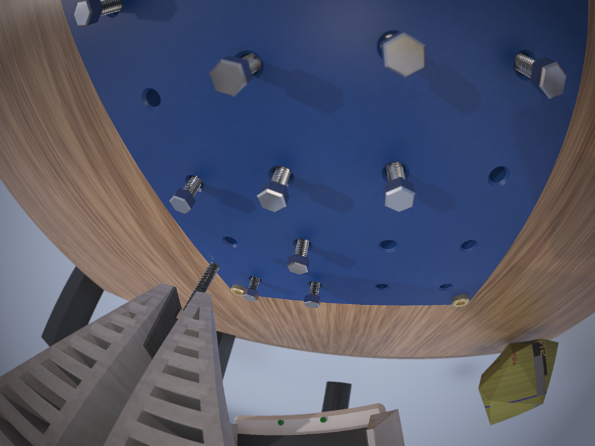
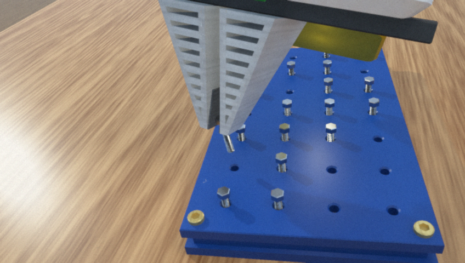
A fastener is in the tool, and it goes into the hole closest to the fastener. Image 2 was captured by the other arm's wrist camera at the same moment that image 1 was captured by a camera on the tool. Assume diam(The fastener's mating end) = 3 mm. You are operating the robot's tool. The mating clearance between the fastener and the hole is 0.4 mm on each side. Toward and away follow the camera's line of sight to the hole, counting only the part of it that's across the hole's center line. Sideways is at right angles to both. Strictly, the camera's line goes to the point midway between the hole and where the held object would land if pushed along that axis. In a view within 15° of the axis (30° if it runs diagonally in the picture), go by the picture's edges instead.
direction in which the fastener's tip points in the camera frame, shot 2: [0.24, 0.82, 0.52]
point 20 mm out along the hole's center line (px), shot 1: (203, 306)
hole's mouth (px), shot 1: (230, 242)
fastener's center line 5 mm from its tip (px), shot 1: (206, 280)
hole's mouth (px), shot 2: (234, 167)
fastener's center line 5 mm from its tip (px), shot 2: (228, 141)
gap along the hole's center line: 8.5 mm
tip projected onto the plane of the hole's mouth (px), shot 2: (233, 165)
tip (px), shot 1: (215, 264)
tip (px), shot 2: (231, 150)
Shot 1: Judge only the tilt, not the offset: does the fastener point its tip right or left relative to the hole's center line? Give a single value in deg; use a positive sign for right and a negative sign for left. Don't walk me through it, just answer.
7
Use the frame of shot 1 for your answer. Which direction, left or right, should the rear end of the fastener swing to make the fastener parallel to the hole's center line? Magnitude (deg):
7° right
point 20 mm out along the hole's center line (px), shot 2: (228, 131)
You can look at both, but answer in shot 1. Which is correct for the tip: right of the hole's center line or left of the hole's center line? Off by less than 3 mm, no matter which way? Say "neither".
neither
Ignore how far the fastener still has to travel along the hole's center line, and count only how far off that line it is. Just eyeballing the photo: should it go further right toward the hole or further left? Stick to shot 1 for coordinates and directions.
It should go further right.
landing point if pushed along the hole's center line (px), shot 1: (226, 239)
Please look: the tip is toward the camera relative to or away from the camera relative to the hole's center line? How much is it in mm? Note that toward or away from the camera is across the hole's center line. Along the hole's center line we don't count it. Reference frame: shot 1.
0.5 mm toward
